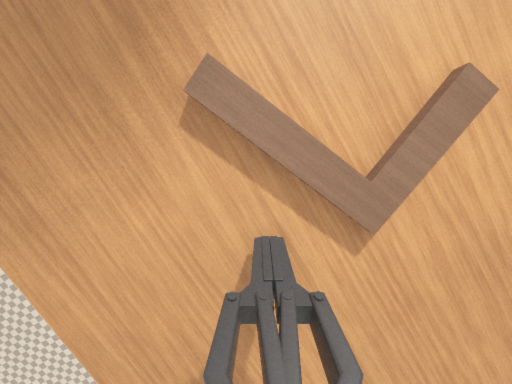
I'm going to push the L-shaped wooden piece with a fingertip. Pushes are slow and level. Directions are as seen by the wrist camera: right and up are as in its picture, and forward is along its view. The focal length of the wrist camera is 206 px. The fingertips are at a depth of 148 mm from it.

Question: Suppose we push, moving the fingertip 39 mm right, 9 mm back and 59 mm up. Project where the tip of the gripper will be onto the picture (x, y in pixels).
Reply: (327, 161)

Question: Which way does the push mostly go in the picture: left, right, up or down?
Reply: up

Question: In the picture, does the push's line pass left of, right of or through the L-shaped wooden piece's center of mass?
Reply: Through it

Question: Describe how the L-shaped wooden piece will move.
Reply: It slides along with almost no turn.
